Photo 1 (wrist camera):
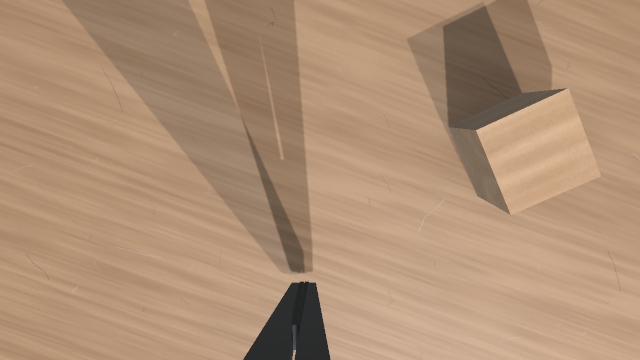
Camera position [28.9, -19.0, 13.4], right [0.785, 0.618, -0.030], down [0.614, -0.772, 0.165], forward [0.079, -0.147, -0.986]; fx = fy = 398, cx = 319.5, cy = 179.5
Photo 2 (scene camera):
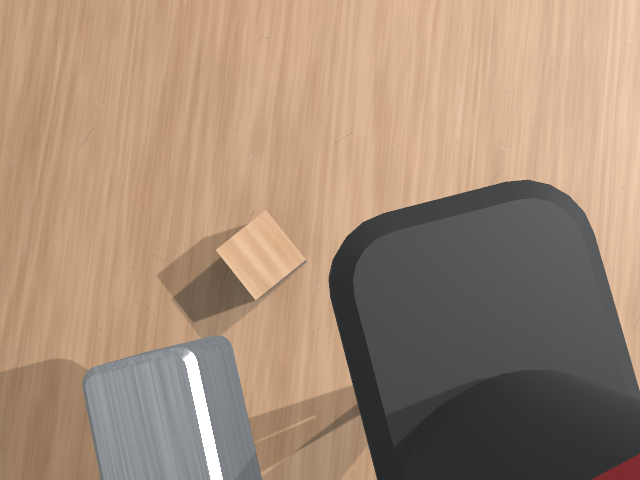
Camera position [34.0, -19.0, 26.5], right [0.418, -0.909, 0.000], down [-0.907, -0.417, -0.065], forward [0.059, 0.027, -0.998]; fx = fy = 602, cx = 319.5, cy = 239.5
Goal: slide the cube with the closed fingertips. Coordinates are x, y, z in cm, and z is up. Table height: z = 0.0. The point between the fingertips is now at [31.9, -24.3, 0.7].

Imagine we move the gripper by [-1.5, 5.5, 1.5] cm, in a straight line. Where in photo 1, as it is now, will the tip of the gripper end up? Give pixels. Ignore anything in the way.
[378, 138]

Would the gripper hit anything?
No.
